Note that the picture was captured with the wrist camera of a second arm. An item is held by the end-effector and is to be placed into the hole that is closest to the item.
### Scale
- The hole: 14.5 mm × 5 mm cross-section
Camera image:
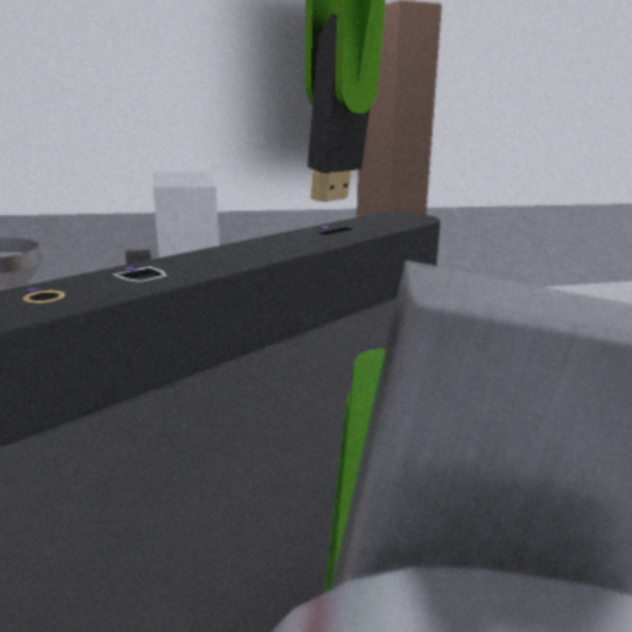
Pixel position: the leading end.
x=331, y=198
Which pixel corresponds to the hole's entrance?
x=336, y=231
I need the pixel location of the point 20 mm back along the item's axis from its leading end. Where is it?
x=339, y=130
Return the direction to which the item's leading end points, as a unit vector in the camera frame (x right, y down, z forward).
[-0.14, 0.88, 0.44]
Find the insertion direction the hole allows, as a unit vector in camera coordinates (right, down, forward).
[-0.04, 0.92, 0.38]
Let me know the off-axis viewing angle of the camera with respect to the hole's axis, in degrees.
77.0°
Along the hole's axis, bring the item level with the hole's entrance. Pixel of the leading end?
x=331, y=236
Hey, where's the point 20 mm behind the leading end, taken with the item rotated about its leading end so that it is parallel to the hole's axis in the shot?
x=332, y=129
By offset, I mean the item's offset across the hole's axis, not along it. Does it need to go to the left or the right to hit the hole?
right
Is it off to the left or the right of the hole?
left
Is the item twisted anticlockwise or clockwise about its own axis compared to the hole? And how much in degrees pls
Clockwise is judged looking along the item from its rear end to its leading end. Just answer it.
anticlockwise, 0.5°
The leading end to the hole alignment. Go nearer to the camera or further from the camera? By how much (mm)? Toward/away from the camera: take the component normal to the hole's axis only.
further, 8 mm
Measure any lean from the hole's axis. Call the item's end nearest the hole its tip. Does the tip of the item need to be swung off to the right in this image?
Yes.
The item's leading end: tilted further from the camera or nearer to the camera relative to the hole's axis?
further
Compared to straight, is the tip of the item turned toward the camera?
No
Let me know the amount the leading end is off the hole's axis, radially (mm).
8 mm
